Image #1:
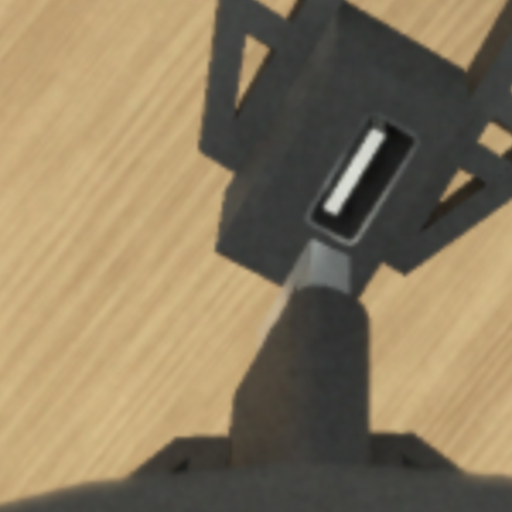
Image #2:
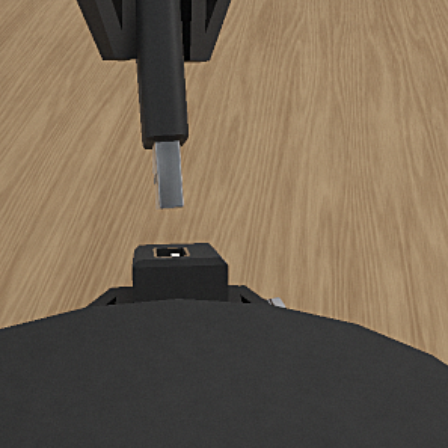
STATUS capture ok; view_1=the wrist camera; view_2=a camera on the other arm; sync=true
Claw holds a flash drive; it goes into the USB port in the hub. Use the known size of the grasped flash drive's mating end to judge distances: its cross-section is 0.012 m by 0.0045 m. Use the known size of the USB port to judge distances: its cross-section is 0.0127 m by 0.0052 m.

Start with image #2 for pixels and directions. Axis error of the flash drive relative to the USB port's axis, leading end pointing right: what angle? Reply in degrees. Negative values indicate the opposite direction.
2
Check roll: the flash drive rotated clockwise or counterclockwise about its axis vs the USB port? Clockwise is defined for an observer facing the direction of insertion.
counterclockwise
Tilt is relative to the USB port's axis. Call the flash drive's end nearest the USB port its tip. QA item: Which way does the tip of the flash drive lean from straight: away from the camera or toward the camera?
The tip leans 4° toward the camera.
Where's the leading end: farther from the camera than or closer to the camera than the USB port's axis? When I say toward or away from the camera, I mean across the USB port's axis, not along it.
farther
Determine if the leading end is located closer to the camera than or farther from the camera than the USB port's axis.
farther
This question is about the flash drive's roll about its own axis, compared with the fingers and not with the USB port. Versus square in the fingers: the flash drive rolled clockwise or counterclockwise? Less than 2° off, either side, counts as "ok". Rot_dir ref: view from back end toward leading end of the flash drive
clockwise
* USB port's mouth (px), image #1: (361, 179)
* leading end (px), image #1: (303, 294)
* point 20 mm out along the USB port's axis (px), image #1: (363, 263)
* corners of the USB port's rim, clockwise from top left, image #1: (372, 113), (417, 139), (351, 242), (307, 218)
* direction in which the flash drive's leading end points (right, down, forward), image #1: [0.04, -0.62, 0.78]
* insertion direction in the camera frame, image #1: [0.04, -0.55, 0.83]
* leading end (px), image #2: (169, 208)
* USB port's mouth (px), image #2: (170, 252)
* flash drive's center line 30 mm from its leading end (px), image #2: (157, 44)
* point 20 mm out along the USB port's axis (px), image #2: (167, 135)
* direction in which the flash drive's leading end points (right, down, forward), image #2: [0.07, 0.99, 0.15]
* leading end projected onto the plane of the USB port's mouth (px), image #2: (170, 245)
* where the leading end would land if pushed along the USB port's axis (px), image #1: (304, 264)
